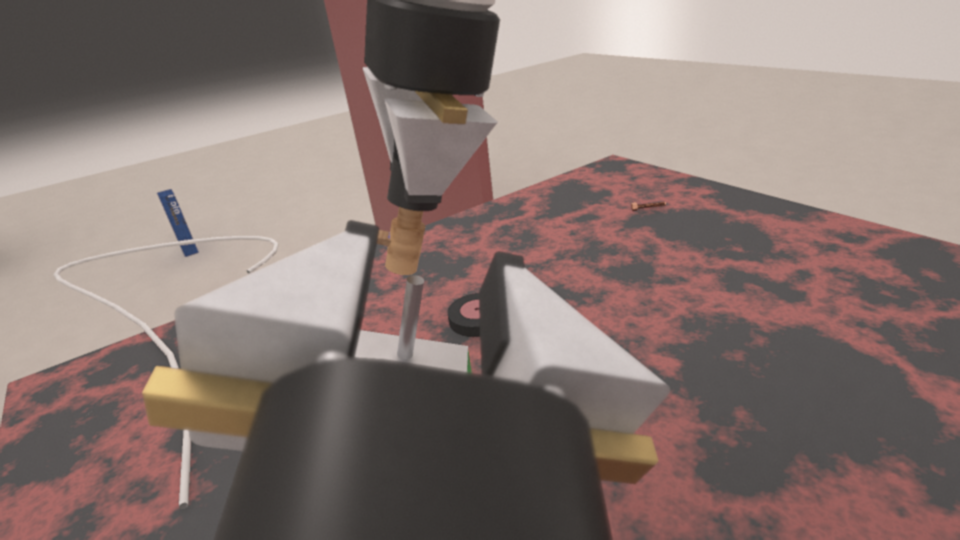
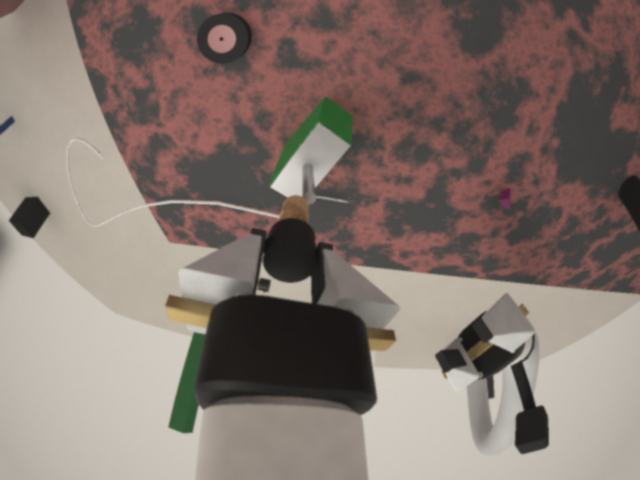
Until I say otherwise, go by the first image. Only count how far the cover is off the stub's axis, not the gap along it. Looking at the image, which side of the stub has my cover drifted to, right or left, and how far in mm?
Left, 8 mm
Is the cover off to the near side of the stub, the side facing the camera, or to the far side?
far
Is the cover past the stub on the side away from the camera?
Yes
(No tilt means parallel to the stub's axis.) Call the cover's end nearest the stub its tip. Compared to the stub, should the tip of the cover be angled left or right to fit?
Right.
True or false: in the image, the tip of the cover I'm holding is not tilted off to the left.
False
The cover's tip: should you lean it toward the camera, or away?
away
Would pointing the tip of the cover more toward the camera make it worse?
Yes
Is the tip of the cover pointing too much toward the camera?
Yes
